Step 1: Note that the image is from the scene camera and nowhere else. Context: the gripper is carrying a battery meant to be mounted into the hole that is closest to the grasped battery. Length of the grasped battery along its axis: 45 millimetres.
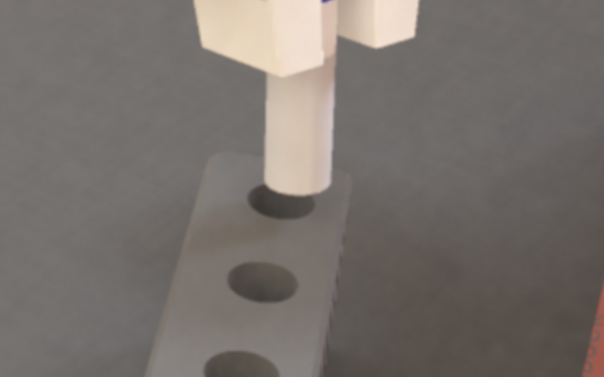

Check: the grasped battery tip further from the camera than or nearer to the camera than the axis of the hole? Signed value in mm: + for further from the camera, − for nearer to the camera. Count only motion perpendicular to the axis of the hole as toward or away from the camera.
-2
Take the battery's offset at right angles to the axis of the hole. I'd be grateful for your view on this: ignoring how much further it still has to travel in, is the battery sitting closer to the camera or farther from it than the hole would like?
closer
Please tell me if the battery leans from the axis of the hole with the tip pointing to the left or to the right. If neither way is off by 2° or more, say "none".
right
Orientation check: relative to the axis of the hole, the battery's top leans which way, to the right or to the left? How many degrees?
5° left
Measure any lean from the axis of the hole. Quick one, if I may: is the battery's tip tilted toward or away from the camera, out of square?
Toward
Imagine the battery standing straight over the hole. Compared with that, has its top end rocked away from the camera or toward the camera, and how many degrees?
Away from the camera, 6 degrees.
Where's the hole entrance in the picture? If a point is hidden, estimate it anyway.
(281, 201)
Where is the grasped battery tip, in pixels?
(297, 182)
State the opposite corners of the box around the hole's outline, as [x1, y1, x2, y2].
[247, 182, 314, 219]
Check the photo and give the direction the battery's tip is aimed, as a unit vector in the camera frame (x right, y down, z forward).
[-0.01, 0.90, 0.44]
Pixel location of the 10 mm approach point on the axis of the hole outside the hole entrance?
(287, 148)
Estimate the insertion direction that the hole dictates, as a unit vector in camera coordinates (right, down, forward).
[-0.09, 0.84, 0.53]
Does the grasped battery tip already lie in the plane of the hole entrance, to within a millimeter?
no
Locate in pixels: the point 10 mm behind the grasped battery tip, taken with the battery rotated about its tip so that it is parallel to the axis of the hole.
(304, 128)
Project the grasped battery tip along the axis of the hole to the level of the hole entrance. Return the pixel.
(293, 210)
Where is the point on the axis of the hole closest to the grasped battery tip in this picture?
(284, 173)
